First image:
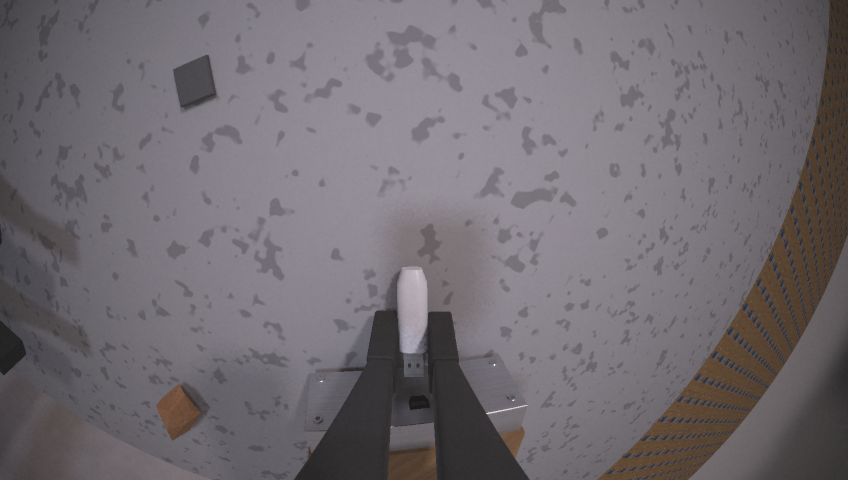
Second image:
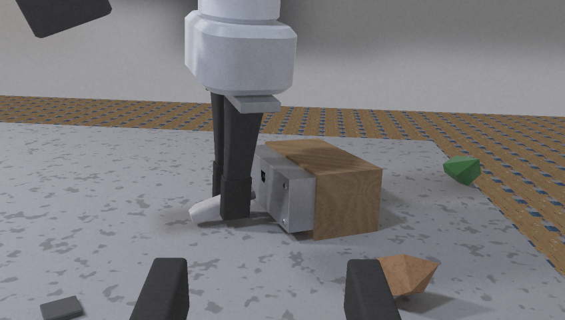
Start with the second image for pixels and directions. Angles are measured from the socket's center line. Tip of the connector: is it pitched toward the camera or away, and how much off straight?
Toward, 6°
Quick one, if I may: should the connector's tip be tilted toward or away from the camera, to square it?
Away
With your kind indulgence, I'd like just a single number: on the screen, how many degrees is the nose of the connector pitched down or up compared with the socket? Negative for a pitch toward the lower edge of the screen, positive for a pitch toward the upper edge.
+15°
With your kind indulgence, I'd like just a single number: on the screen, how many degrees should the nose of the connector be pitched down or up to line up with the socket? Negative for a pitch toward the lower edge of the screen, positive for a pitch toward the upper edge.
-15°
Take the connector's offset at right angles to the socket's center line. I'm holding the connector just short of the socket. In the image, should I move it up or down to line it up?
up
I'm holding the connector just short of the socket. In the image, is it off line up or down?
down
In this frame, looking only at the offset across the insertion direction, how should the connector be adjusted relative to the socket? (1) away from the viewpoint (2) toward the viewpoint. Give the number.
2
